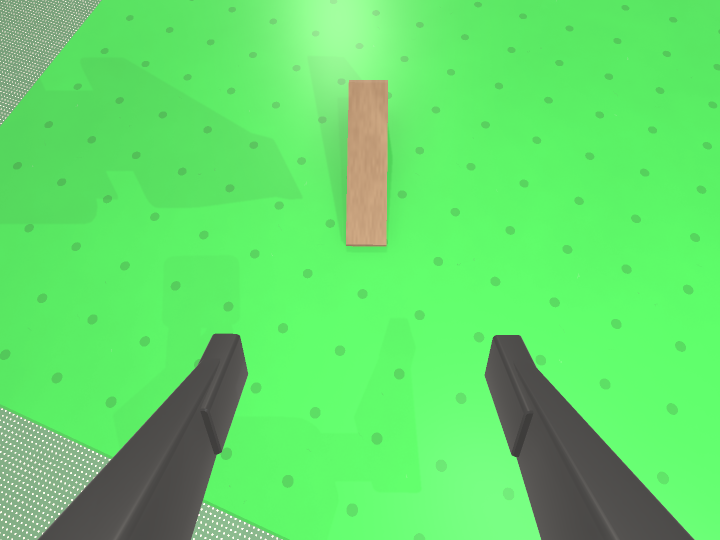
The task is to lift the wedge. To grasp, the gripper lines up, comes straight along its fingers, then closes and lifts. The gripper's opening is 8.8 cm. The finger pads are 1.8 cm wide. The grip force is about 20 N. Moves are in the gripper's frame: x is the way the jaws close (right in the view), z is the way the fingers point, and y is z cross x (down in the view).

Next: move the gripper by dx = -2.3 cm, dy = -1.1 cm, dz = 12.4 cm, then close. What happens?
The fingers miss it, and close on air.

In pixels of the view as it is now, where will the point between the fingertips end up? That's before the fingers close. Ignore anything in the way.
[329, 199]

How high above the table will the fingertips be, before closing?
2.1 cm

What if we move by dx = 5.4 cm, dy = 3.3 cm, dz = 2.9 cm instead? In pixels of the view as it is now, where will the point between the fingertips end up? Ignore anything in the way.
[481, 364]

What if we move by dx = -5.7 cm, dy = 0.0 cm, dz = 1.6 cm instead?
[223, 327]
